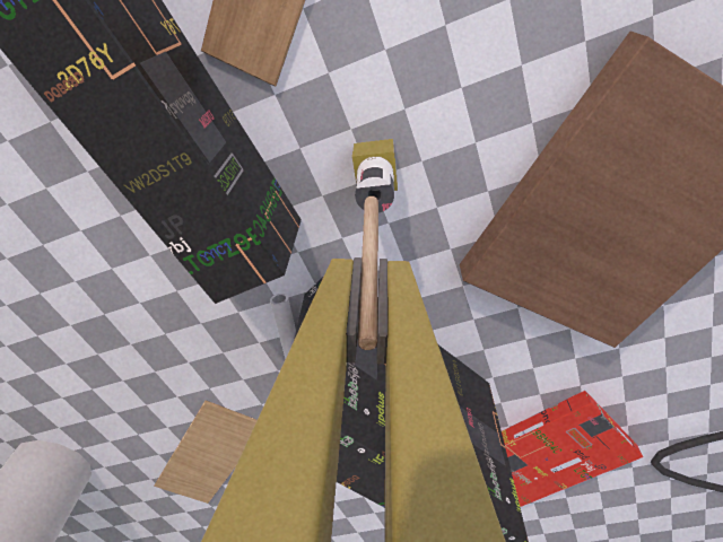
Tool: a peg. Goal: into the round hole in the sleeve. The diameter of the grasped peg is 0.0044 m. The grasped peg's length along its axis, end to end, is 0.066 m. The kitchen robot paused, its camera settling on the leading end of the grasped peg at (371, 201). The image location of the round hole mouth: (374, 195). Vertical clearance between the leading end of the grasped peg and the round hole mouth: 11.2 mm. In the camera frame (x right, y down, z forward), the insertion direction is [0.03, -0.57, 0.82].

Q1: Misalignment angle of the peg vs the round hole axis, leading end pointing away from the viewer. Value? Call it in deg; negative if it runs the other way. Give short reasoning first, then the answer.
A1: If it were straight, the peg would be seen about 26° from end-on
It's seen about 27° from end-on
Its back end leans 27 - 26 = 1° away from the viewer, so its leading end points toward the viewer
=> -1

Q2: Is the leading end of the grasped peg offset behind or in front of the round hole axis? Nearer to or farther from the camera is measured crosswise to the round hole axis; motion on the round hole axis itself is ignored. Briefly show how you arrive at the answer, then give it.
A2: Leading end at (371, 201), round hole at (374, 195)
Gap along the axis ≈ 11.2 mm
Pushed straight in, it lands at (372, 187)
Its miss has a component of 7.8 px toward the viewer
Scale that way ≈ 2.65 px/mm
Offset = 7.8 / 2.65 = 2.9 mm
=> in front
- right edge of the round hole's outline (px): (381, 195)
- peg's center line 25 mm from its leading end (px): (370, 241)
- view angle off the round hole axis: 25°
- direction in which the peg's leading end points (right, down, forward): [0.02, -0.58, 0.81]
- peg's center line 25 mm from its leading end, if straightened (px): (369, 240)
